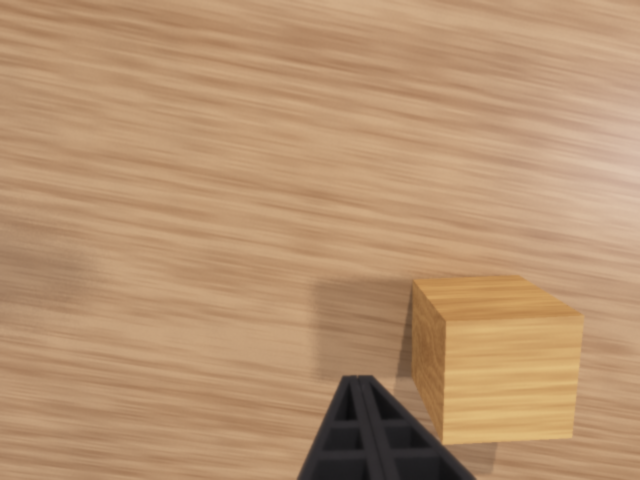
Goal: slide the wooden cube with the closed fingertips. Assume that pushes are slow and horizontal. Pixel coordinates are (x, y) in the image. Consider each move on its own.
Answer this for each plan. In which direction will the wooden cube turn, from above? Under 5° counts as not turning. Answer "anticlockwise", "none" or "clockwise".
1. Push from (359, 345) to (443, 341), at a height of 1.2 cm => none
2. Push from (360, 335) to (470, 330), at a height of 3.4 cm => clockwise
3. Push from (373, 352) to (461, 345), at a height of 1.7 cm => none
